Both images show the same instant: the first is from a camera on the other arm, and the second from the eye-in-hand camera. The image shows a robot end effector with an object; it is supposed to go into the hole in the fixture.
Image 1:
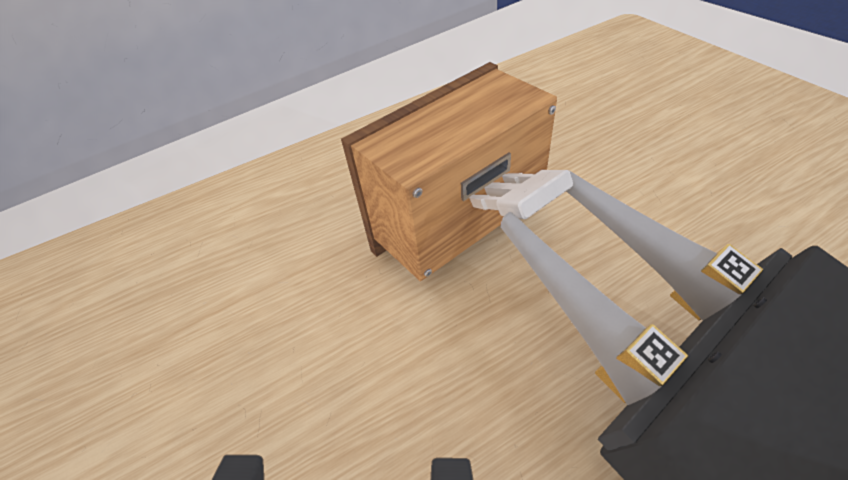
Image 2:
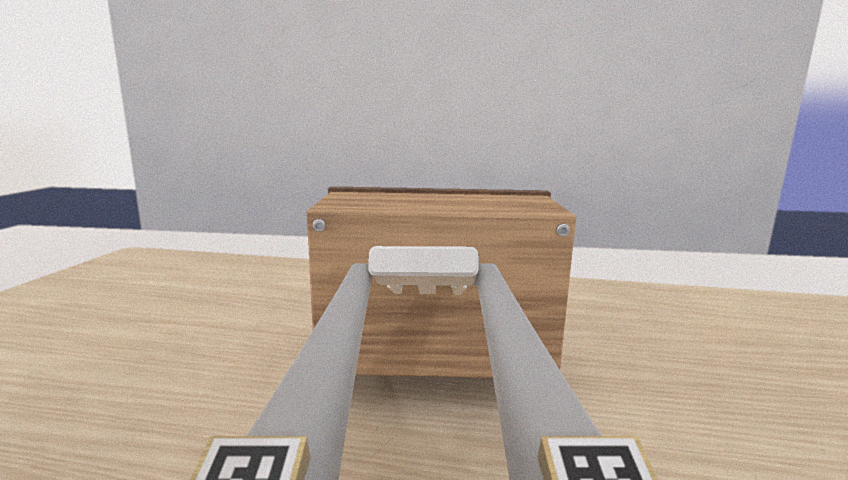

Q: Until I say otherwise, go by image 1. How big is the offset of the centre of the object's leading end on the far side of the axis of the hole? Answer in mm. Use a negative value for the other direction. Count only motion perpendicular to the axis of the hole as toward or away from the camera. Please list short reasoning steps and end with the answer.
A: Image 1: leading end at (489, 190), hole at (487, 177)
Image 2: leading end at (427, 286), hole at (434, 270)
Let g be the gap along the axis, d the offset away from image 1's camera, and s the offset downward in image 1
s ≈ 5.3 mm
In image 1 it looks 5.2 mm out along the axis: 0.85 g + 0.53 d - 0.01 s = 5.2
In image 2 it looks -2.7 mm across the axis (right is positive): 0.6 d - 0.8 s = -2.7
Solving: g = 4.6 mm, d = 2.6 mm
Answer: 2.6
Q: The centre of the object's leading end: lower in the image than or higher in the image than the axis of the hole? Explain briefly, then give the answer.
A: Leading end at (489, 190), hole at (487, 177)
Gap along the axis ≈ 4.5 mm
Pushed straight in, it lands at (484, 186)
Its miss has a component of 9.5 px toward the bottom of the picture
Scale that way ≈ 1.8 px/mm
Offset = 9.5 / 1.8 = 5.3 mm
Answer: lower
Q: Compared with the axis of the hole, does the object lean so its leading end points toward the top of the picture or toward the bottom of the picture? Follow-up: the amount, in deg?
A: down, 17 degrees
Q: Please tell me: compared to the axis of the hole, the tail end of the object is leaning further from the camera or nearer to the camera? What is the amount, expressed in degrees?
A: nearer, 26 degrees
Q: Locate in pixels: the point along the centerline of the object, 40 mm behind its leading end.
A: (538, 193)
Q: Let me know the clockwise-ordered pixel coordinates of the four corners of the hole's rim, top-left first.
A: (466, 185), (508, 158), (507, 169), (466, 196)
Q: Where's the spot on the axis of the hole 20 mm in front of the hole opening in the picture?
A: (513, 194)
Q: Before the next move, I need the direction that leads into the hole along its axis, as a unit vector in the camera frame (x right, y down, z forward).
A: [-0.63, -0.54, 0.56]
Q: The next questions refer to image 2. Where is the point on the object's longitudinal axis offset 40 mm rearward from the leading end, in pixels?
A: (423, 264)
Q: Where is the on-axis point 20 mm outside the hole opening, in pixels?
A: (434, 287)
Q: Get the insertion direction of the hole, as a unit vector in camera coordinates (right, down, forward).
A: [0.01, -0.27, 0.96]
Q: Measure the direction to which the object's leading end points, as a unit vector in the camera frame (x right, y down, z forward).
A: [0.04, 0.27, 0.96]
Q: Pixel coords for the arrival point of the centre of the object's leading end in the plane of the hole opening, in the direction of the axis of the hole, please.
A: (427, 282)
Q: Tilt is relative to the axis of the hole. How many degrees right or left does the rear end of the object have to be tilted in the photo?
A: 2° right.
